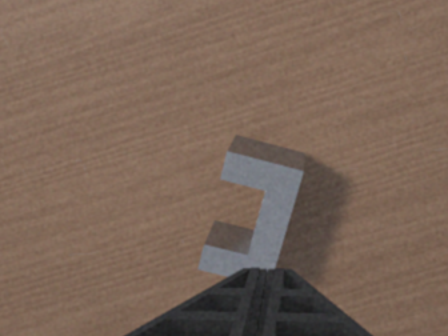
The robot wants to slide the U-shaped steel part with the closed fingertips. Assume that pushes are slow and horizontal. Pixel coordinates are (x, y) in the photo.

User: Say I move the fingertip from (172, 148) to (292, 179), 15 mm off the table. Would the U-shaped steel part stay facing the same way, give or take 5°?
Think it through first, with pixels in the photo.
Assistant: In the photo, it goes mostly right.
The center of mass is at (259, 211).
The push's line passes above the center of mass.
Pushing right, above the center of mass, turns it clockwise.
Answer: No
